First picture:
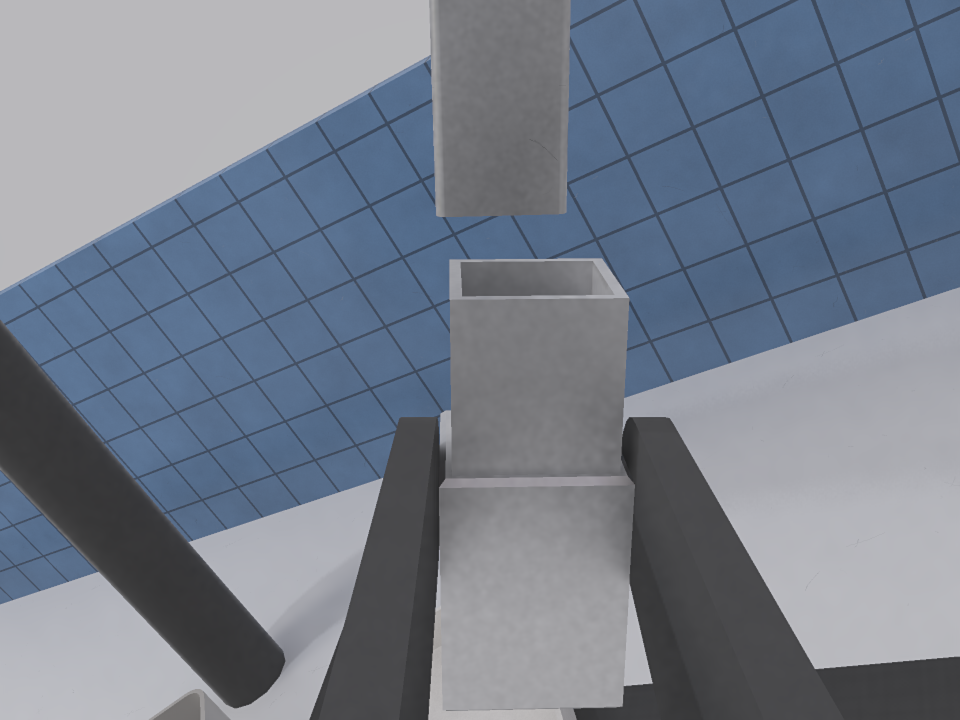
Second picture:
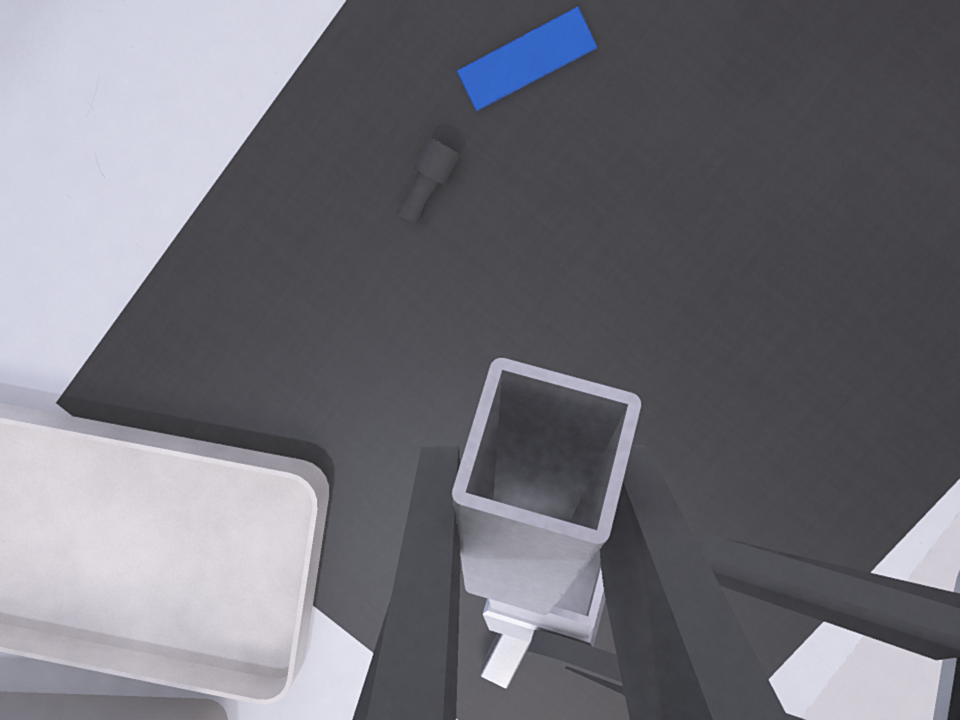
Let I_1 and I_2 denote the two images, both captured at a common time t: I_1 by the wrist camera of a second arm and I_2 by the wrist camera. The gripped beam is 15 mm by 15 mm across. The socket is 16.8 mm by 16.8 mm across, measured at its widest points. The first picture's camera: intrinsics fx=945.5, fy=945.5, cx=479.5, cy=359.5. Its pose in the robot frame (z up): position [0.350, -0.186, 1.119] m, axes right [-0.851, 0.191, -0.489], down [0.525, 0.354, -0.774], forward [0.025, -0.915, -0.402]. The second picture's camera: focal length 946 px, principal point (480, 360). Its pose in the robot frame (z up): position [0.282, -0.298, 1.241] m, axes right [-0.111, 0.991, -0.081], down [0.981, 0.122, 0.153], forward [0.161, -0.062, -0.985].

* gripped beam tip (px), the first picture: (497, 201)
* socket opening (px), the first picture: (532, 277)
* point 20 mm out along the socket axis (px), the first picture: (535, 102)
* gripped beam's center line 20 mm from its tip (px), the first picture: (496, 25)
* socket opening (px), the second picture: (554, 556)
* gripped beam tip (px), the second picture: (517, 560)
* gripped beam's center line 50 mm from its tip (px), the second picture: (533, 503)
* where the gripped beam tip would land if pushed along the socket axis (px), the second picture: (518, 568)
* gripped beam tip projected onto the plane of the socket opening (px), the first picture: (497, 266)

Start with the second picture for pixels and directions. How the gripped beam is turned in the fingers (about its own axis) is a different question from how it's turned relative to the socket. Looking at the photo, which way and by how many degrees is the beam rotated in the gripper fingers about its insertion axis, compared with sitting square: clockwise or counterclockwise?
clockwise, 16°

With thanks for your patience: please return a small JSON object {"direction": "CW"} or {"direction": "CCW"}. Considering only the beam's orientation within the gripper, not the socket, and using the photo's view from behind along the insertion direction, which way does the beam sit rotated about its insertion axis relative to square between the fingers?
{"direction": "CW"}

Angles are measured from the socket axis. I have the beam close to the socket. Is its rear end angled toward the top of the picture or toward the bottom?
Bottom

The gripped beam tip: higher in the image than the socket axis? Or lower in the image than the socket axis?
lower

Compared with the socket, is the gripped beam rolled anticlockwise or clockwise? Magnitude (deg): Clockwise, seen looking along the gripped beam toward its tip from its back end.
anticlockwise, 1 degree

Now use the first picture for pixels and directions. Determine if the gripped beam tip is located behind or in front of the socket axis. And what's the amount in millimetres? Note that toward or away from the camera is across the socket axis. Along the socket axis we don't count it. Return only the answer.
behind, 5.4 mm
